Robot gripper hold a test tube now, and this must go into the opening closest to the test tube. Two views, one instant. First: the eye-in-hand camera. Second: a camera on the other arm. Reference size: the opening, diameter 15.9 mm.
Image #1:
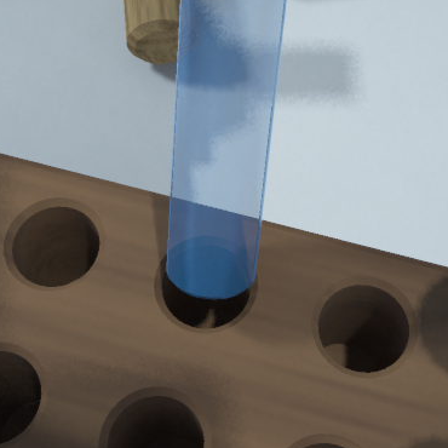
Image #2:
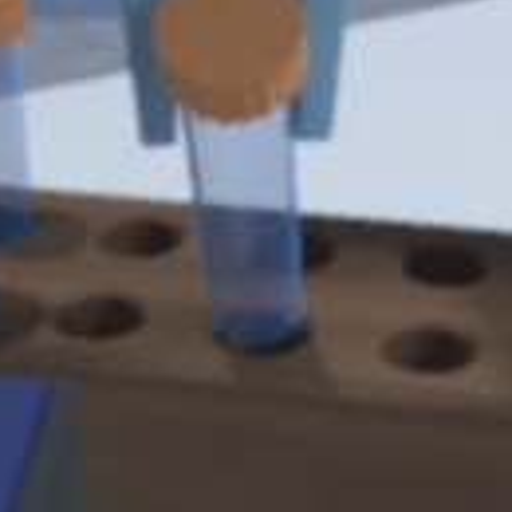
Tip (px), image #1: (210, 275)
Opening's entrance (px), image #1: (206, 283)
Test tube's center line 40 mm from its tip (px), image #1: (228, 56)
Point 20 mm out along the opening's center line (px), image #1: (200, 237)
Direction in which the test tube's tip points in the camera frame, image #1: [-0.09, 0.87, 0.49]
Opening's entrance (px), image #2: (261, 328)
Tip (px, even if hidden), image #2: (255, 308)
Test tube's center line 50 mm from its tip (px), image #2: (241, 159)
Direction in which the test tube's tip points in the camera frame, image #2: [0.03, 0.38, 0.92]
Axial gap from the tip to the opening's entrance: 4.0 mm
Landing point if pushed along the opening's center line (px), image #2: (255, 328)
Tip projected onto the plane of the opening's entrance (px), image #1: (211, 283)
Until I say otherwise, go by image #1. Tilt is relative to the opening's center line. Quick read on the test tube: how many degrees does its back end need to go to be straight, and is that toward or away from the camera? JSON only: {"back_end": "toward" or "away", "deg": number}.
{"back_end": "toward", "deg": 33}
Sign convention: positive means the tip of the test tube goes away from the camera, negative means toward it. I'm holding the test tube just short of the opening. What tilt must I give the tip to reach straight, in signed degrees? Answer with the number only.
33
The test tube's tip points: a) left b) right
a
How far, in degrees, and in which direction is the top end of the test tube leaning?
9° to the right
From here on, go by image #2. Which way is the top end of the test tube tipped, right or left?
It's tipped left.
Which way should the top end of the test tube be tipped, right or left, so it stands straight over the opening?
It should be tipped right.
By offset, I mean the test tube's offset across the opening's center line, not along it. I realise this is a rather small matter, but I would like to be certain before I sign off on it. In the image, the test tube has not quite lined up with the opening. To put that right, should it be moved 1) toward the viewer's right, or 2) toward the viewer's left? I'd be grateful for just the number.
1
